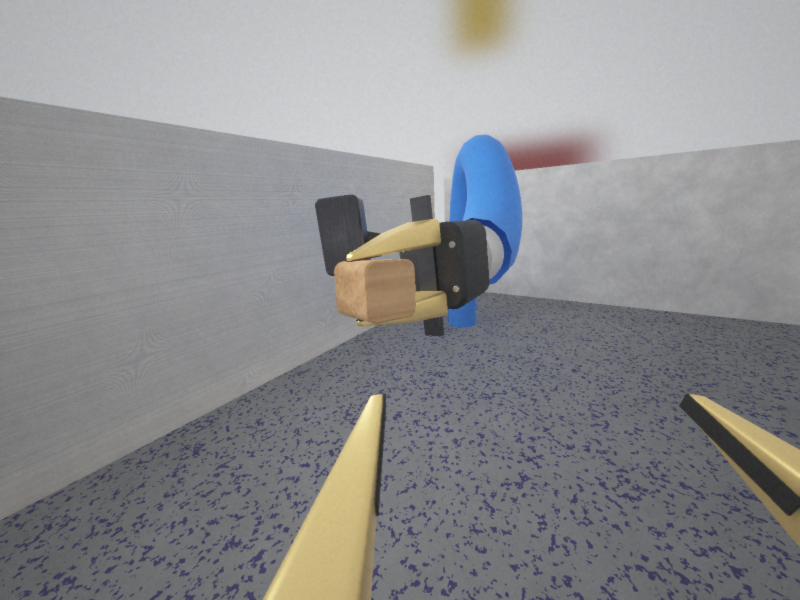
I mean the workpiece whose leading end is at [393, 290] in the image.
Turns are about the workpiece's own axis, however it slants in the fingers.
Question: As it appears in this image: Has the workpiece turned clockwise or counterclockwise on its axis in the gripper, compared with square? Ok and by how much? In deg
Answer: 5° clockwise
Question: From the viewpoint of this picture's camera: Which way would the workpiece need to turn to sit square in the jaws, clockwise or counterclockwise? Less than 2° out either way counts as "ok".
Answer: counterclockwise
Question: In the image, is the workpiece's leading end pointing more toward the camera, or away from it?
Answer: toward
